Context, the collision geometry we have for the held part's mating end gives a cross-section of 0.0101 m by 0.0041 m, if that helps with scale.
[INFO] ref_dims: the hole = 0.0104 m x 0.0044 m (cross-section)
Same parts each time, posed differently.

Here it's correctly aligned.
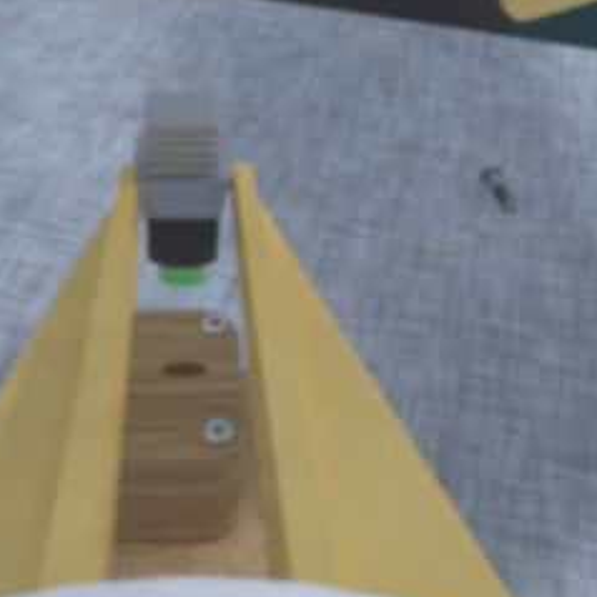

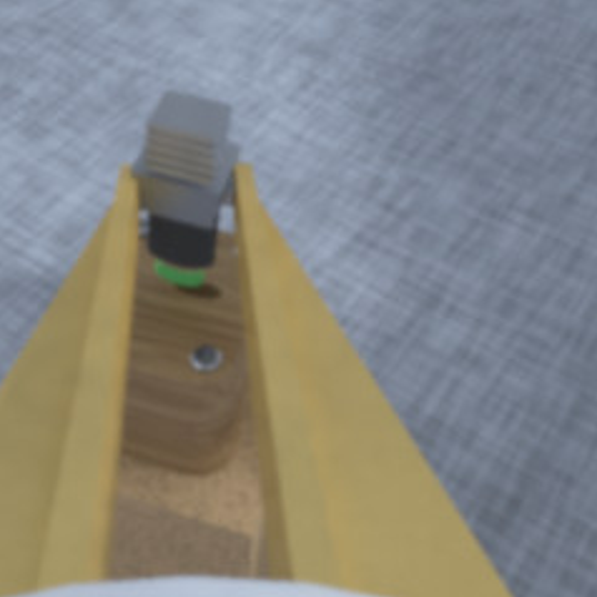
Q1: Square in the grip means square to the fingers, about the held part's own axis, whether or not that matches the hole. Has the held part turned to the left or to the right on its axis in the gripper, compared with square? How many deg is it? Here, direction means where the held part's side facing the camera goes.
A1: left, 18°
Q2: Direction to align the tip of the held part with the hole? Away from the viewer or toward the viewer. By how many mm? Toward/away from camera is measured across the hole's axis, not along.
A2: toward, 1.5 mm
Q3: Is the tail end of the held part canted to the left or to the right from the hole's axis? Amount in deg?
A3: right, 4°

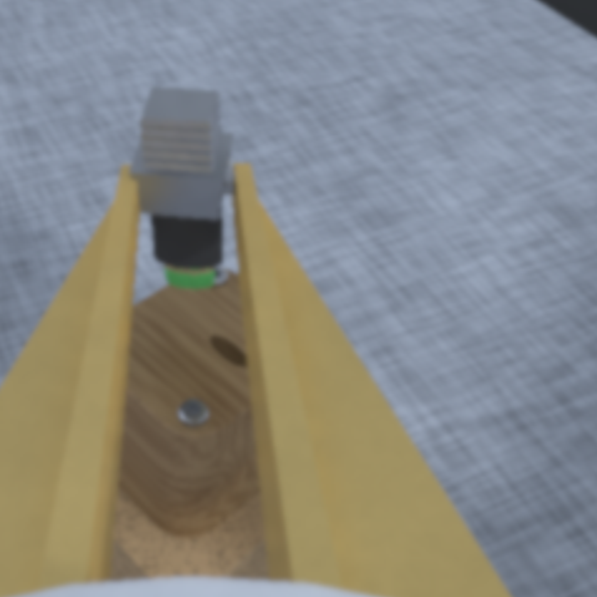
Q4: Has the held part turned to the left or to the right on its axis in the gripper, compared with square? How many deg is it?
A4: left, 10°
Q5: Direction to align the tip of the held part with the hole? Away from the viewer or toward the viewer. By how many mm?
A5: toward, 7.4 mm
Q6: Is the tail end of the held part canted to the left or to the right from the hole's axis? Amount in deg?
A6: left, 5°

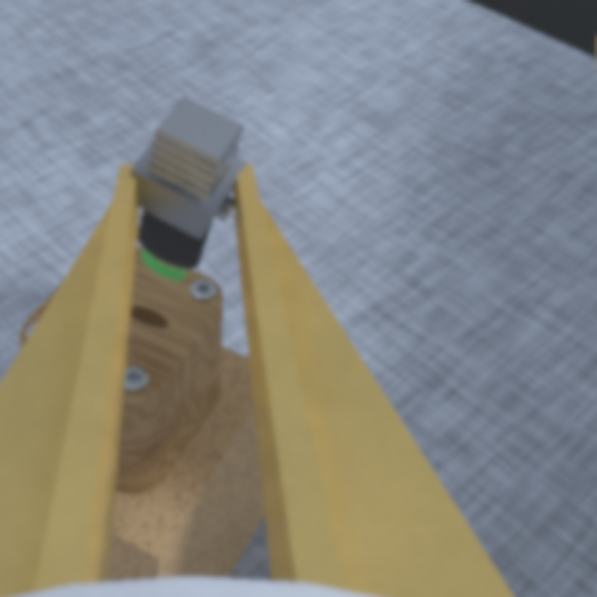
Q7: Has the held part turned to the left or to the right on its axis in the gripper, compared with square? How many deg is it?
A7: left, 28°
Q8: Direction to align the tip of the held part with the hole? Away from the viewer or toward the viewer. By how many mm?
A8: away, 2.3 mm
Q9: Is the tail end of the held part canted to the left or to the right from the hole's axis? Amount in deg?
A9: right, 9°

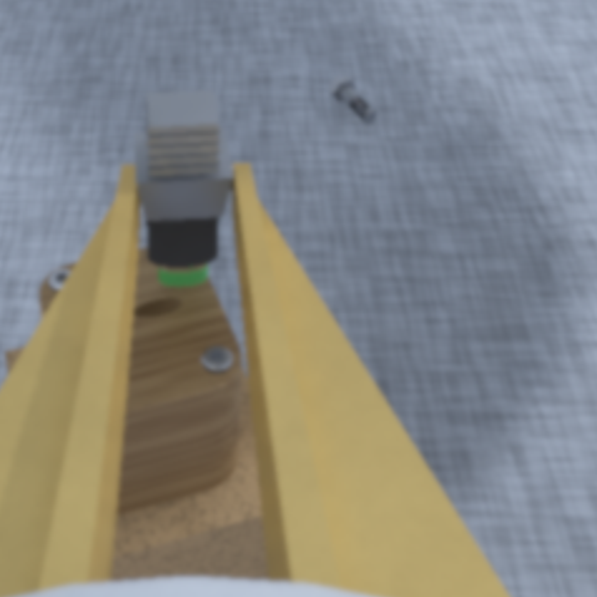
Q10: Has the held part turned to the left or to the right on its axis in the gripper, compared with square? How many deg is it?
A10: right, 4°
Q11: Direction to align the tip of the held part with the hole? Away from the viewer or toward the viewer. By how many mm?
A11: toward, 5.3 mm
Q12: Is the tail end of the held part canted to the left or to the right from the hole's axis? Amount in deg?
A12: 0°

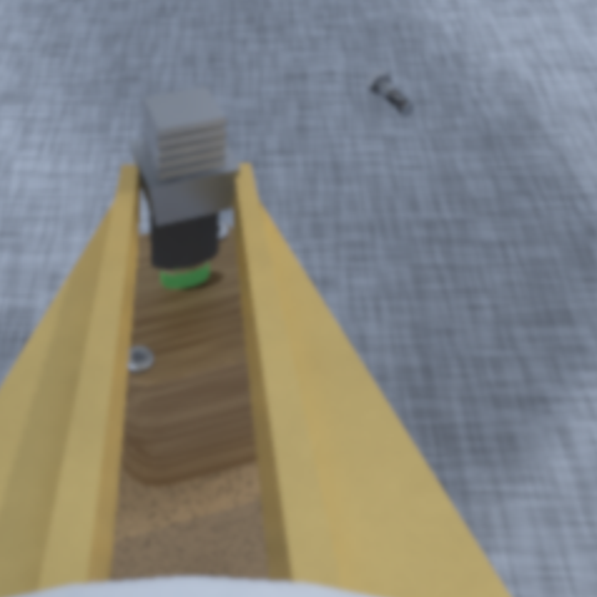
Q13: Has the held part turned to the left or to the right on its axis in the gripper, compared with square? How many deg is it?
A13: right, 17°
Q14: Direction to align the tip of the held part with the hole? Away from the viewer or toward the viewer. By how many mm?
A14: toward, 0.2 mm
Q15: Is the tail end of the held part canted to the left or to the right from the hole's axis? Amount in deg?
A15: right, 2°

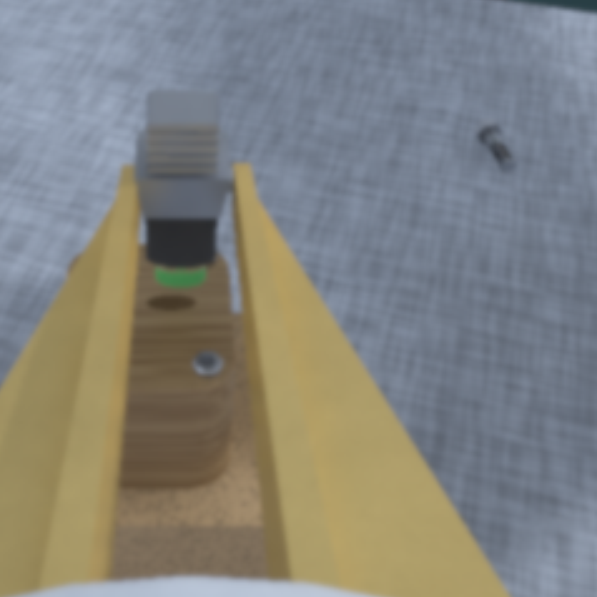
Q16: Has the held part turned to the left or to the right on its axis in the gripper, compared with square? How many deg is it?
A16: 0°
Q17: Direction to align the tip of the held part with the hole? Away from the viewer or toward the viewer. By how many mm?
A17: toward, 0.2 mm
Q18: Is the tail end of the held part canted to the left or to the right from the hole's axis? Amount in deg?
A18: right, 1°

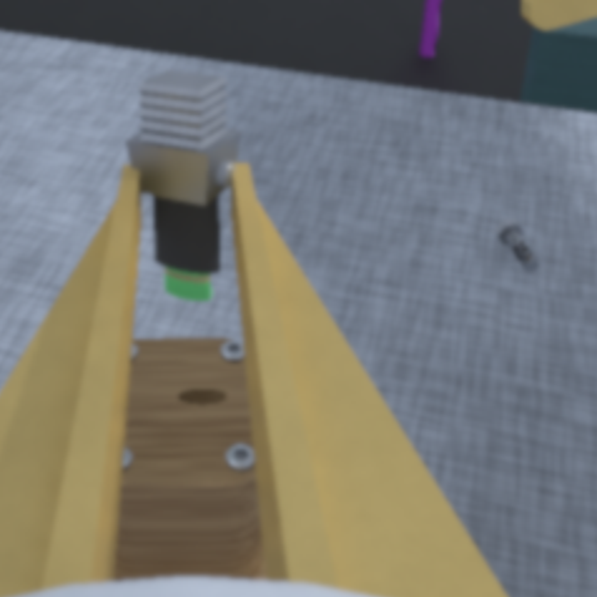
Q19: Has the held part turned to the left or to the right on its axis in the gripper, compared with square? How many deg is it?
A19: left, 28°
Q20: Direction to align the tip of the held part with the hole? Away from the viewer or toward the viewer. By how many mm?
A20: toward, 1.3 mm
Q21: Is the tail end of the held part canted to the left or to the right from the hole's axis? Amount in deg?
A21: left, 1°
